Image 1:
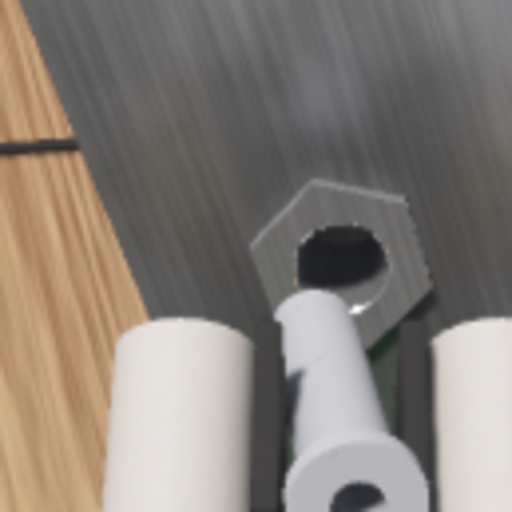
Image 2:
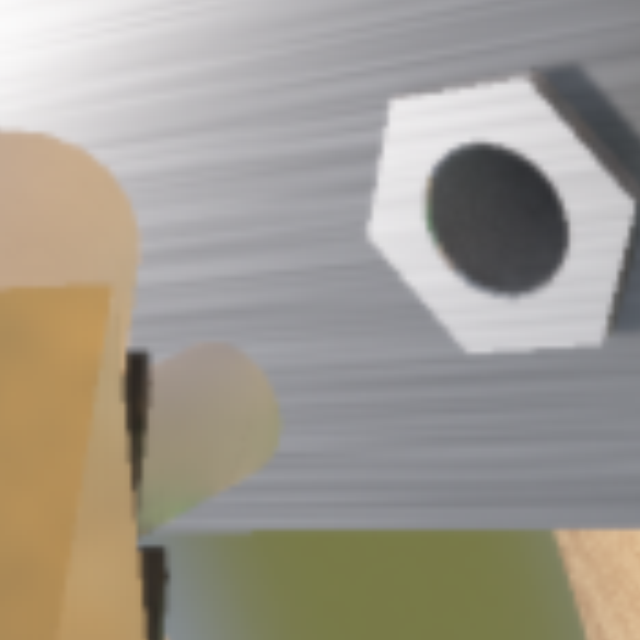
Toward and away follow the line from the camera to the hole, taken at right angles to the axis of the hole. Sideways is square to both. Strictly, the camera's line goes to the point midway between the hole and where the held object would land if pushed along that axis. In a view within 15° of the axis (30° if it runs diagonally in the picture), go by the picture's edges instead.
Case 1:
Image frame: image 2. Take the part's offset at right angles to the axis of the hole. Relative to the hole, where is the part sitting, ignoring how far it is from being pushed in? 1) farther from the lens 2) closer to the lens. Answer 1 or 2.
1
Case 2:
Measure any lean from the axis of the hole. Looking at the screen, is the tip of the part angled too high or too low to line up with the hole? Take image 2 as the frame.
Too low
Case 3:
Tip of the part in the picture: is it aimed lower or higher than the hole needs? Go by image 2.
lower
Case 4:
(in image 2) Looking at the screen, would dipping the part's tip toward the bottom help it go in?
No
